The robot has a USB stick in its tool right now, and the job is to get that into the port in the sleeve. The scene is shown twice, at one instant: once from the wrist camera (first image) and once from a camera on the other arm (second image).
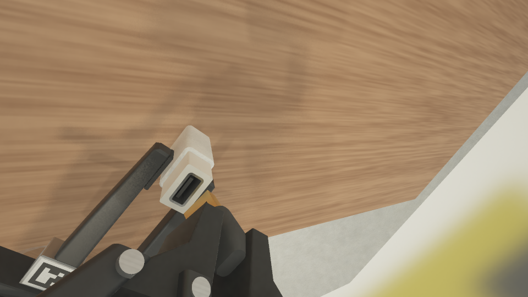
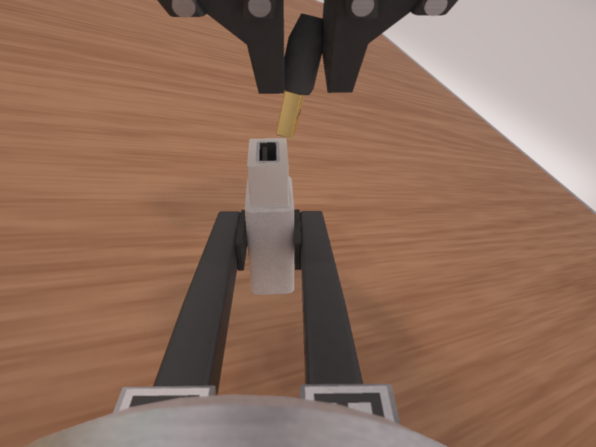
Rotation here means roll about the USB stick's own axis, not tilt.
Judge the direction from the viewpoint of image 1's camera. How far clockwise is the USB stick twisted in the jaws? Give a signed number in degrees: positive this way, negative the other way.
11
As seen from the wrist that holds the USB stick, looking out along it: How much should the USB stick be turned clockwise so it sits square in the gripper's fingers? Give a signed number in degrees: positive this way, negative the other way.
-11
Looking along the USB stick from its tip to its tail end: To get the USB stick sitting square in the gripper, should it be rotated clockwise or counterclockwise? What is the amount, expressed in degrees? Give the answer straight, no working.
clockwise, 11°
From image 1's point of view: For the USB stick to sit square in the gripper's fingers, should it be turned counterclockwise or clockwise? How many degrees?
counterclockwise, 11°
